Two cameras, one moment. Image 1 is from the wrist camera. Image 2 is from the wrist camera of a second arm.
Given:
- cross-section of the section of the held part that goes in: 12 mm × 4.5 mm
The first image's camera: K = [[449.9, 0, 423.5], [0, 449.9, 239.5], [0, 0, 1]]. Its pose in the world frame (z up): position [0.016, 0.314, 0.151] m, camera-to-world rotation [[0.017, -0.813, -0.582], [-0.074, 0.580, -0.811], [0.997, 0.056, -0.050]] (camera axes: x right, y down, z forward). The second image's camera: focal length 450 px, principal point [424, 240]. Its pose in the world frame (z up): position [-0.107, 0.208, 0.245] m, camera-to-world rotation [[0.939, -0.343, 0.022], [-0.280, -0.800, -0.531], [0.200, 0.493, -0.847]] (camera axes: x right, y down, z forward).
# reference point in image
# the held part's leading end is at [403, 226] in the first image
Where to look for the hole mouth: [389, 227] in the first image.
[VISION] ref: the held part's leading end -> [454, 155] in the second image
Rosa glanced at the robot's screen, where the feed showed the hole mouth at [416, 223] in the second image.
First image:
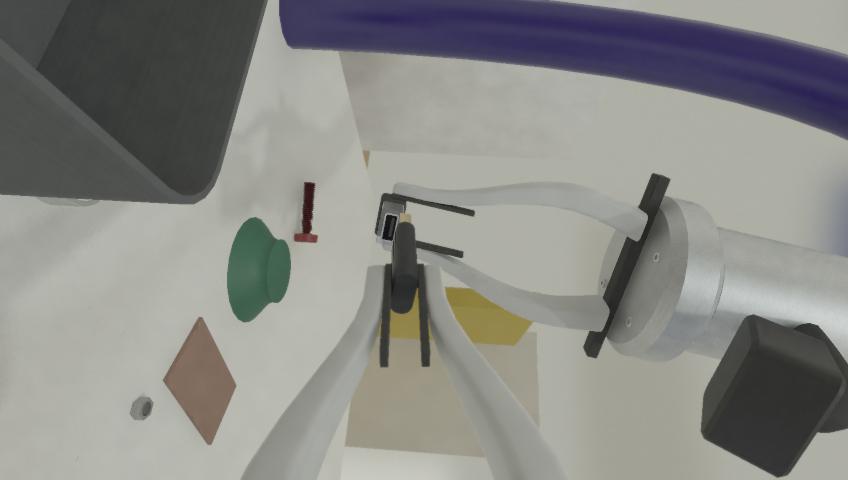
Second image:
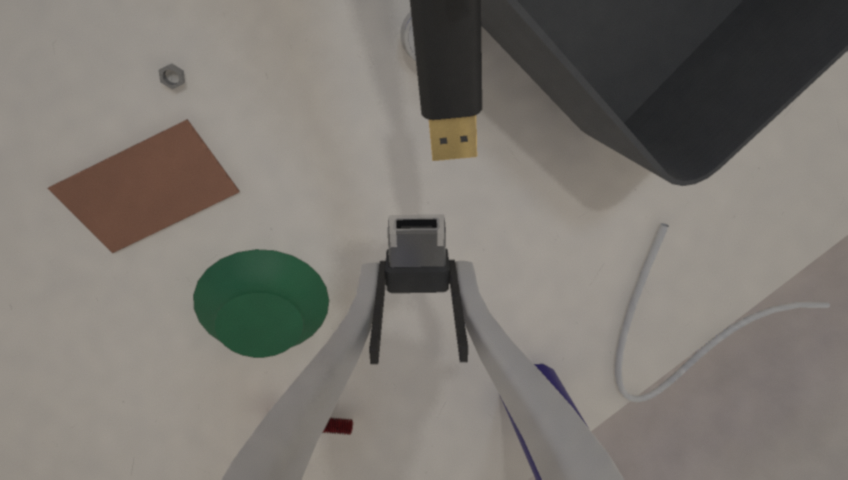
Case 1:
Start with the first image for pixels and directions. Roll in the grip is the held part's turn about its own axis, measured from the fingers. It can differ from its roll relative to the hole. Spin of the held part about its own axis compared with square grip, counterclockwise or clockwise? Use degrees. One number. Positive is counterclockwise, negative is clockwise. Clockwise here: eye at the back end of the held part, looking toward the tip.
-12

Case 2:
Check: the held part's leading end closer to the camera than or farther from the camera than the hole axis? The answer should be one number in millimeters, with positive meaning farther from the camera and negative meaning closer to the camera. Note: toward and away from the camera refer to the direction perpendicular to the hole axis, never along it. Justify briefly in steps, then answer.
The first image: tip at [403, 226], hole at [389, 227]
The second image: tip at [454, 155], hole at [416, 223]
Let g be the gap along the axis, d the offset away from the first image's camera, and s the offset to the right in the first image
s ≈ 5.9 mm
In the first image it looks -1.1 mm out along the axis: 0.33 g + 0.94 d - 0.04 s = -1.1
In the second image it looks 18.1 mm out along the axis: 0.82 g - 0.08 d - 0.56 s = 18.1
Solving: g = 25.2 mm, d = -9.7 mm
Answer: -9.7

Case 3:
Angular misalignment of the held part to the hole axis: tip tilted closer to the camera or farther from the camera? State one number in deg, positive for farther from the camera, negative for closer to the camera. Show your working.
Tip at [403, 226]
50 mm back along its center line: [403, 291]
If it were straight, that would be at [402, 278]
The difference has a component of 13.1 px farther from the camera
At about 2.86 px/mm, that's 13.1 / 2.86 = 4.6 mm
Its back end leans asin(4.6 / 50) = 5° that way, so its tip points closer to the camera
Answer: -5

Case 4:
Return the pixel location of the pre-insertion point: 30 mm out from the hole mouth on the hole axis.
[387, 251]

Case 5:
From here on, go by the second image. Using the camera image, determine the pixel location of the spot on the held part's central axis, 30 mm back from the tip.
[447, 37]

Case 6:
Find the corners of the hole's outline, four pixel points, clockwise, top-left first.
[396, 219], [436, 218], [437, 228], [395, 229]

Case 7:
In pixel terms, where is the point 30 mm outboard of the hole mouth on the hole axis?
[415, 132]

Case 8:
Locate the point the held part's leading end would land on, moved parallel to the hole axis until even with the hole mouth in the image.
[451, 231]

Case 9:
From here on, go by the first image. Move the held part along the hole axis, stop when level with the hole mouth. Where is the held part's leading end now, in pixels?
[403, 209]

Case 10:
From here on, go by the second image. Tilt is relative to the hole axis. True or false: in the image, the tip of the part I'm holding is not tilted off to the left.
True

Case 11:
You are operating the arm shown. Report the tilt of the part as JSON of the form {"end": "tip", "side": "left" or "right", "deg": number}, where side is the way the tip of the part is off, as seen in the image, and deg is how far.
{"end": "tip", "side": "right", "deg": 5}
